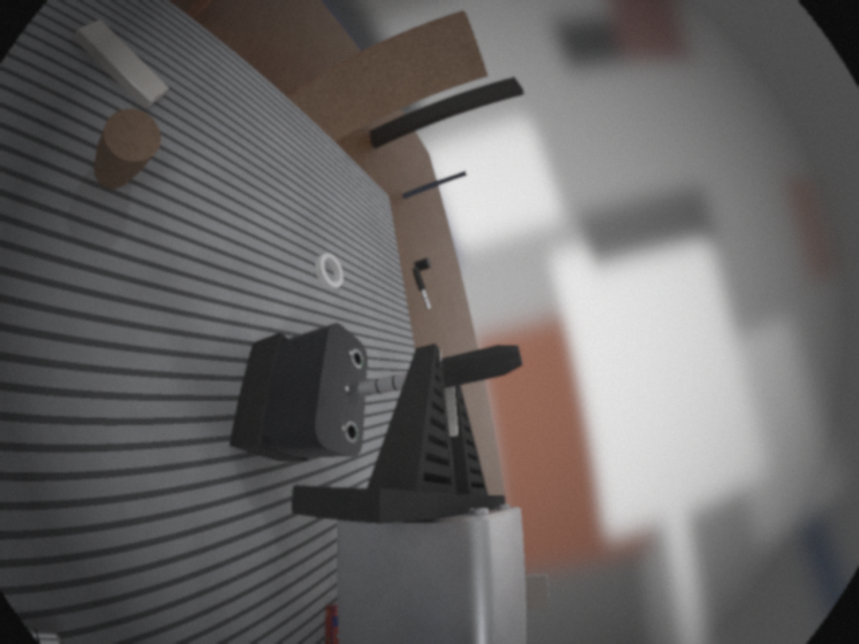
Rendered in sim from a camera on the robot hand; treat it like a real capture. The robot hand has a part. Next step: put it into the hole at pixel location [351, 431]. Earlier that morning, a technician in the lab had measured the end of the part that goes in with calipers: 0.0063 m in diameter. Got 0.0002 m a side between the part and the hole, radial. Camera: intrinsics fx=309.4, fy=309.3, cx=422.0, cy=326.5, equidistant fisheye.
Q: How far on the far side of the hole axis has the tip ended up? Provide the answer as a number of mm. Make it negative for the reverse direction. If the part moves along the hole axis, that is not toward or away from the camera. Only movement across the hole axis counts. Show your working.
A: Tip at x=360, y=389, hole at x=351, y=431
Gap along the axis ≈ 11.9 mm
Pushed straight in, it lands at x=338, y=393
Its miss has a component of 7.1 px toward the camera
Scale that way ≈ 1.35 px/mm
Offset = 7.1 / 1.35 = 5.3 mm
So: -5.3

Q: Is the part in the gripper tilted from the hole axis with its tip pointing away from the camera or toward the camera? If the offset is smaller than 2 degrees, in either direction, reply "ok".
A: ok
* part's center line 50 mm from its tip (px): x=479, y=365
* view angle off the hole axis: 54 degrees
